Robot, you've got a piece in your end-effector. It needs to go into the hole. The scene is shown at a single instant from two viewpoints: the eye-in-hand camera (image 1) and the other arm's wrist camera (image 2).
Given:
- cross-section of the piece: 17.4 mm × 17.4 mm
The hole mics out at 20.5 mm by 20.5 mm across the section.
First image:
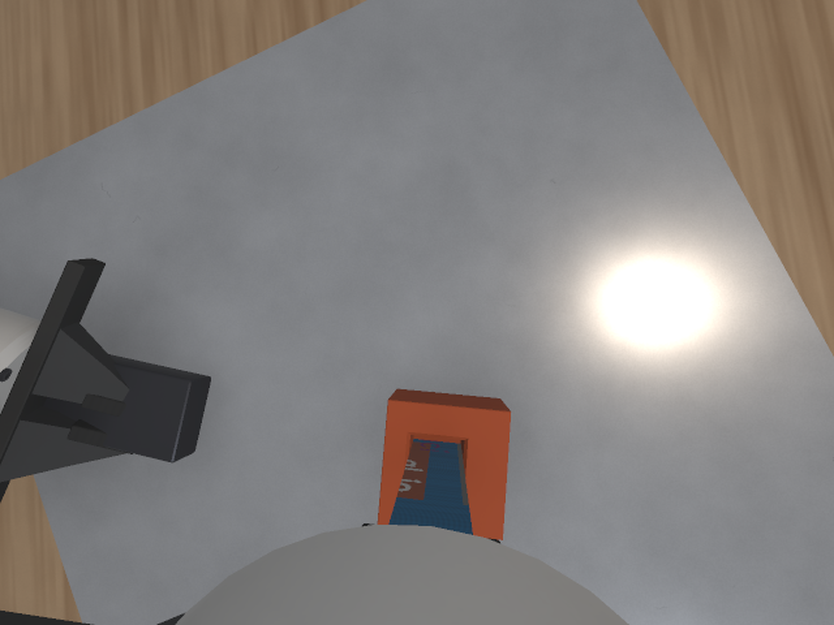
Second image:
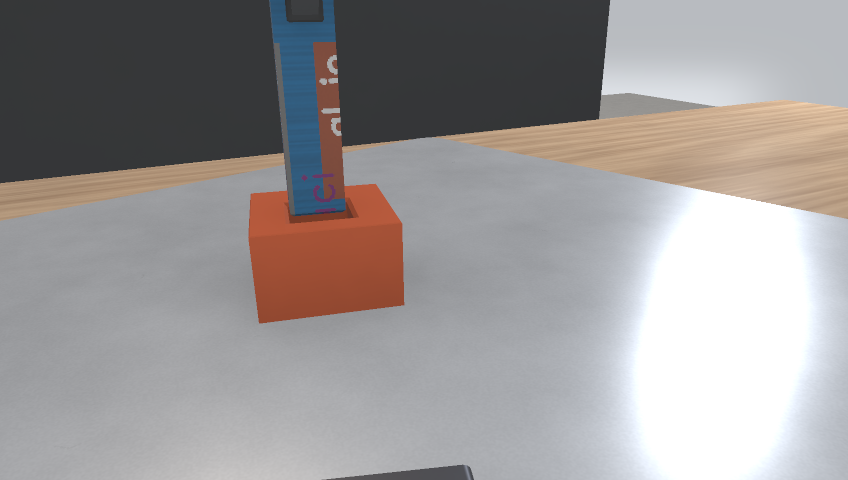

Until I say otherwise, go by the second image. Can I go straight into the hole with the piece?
Yes. It's lined up and straight, so push it straight in.
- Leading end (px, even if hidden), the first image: (435, 464)
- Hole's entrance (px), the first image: (435, 466)
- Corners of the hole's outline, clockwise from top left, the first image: (410, 435), (464, 441), (460, 497), (405, 491)
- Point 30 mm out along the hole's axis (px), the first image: (432, 500)
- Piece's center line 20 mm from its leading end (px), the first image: (433, 485)
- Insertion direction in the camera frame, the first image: [0.08, 0.07, 0.99]
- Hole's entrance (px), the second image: (319, 209)
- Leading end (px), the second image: (316, 207)
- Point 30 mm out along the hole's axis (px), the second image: (312, 119)
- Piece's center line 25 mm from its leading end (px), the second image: (310, 131)
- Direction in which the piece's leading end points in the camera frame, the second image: [0.01, 0.93, 0.36]
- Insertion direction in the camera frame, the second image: [0.01, 0.93, 0.36]
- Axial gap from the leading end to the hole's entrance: 1.0 mm
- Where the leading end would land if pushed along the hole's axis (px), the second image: (316, 210)
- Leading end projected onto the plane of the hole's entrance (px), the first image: (435, 463)
